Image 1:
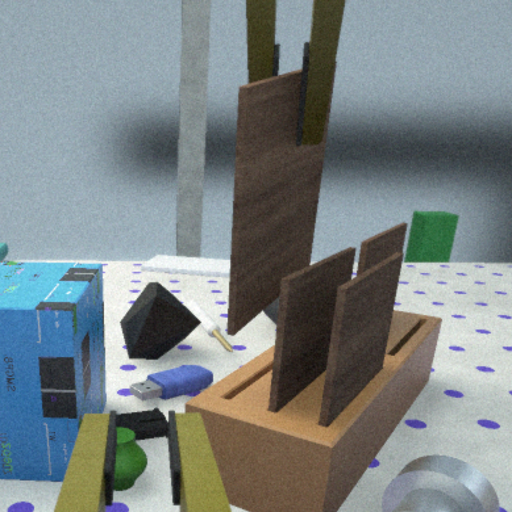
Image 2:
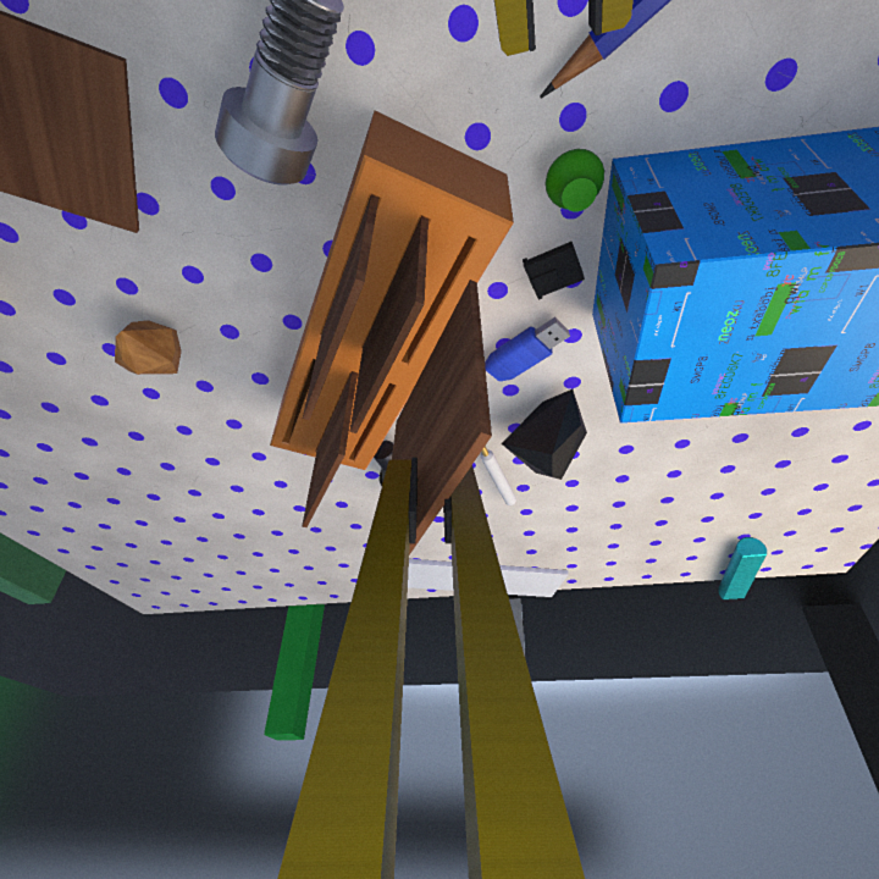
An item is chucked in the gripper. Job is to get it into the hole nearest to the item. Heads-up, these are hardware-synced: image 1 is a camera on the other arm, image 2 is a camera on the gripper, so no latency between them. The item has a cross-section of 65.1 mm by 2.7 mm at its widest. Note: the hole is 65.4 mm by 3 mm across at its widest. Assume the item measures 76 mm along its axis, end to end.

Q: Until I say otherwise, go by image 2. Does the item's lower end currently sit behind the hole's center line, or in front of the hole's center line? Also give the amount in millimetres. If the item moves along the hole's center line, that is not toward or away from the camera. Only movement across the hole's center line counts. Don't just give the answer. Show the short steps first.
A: Image 2: leading end at (432, 358), hole at (434, 308)
Image 1: leading end at (271, 299), hole at (265, 370)
Let g be the gap along the axis, d the offset away from image 2's camera, and s the offset to the right in image 2
s ≈ -0.1 mm
In image 2 it looks 17.7 mm out along the axis: 0.61 g + 0.79 d = 17.7
In image 1 it looks 26.8 mm out along the axis: 0.93 g + 0.37 d + 0.01 s = 26.8
Solving: g = 28.7 mm, d = 0.2 mm
Answer: 0.2 mm behind
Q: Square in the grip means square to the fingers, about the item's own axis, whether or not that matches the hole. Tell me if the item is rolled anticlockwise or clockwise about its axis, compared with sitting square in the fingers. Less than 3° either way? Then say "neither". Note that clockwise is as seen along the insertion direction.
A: clockwise
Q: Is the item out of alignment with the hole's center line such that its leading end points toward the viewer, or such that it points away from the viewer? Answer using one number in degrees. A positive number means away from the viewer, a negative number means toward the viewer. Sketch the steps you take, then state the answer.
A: If it were straight, the item would be seen about 43° from end-on
It's seen about 33° from end-on
Its rear end leans 43 - 33 = 10° toward the viewer, so its leading end points away from the viewer
Answer: +10
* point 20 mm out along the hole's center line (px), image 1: (269, 322)
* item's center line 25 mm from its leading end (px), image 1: (278, 235)
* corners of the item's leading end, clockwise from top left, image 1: (227, 334), (303, 269), (309, 271), (233, 336)
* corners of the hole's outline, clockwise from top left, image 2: (468, 237), (476, 240), (407, 364), (401, 362)
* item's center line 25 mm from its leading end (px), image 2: (430, 400)
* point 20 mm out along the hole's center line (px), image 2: (433, 342)
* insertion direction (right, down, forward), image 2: [0.02, -0.79, 0.62]
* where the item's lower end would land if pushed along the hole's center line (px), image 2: (434, 308)
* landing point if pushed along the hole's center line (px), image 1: (265, 370)
